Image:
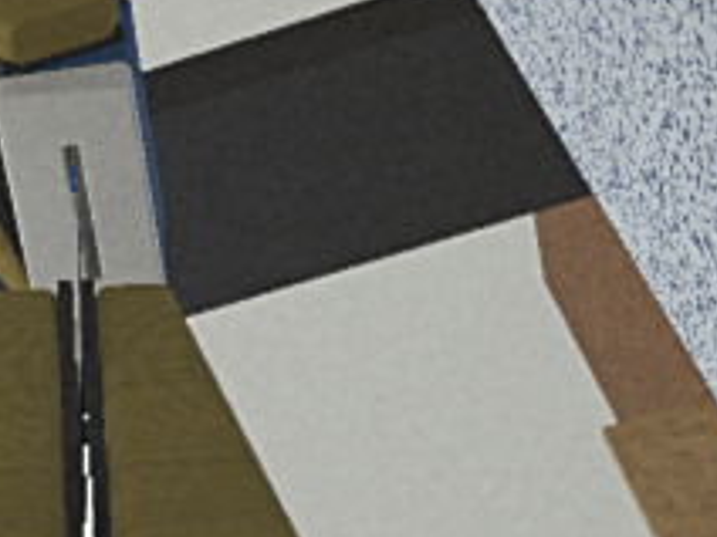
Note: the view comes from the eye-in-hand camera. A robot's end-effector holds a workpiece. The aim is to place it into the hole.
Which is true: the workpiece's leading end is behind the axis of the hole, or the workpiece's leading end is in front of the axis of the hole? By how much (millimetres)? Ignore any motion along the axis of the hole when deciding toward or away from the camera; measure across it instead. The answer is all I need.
5.2 mm in front
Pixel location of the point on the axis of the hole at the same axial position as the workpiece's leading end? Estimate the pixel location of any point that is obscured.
(81, 260)
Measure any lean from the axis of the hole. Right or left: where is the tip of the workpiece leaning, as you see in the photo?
left
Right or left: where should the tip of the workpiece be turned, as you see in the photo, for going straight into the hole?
right
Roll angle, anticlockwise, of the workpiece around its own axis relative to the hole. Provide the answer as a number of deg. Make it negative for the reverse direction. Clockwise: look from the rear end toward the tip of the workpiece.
-7
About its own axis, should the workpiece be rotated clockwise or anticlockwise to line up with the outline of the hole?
anticlockwise
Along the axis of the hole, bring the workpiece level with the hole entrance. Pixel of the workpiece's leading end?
(78, 175)
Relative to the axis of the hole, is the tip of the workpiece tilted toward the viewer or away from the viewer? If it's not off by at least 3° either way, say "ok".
away
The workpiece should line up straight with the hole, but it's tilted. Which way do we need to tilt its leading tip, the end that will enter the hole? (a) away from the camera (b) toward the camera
b
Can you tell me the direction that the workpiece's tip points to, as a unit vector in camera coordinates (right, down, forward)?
[0.00, -0.50, 0.87]
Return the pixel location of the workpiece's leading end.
(76, 220)
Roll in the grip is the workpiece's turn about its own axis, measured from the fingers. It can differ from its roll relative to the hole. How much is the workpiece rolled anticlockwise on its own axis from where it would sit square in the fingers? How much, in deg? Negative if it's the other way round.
0
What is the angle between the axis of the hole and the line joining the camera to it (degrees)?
33
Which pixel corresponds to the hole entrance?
(83, 215)
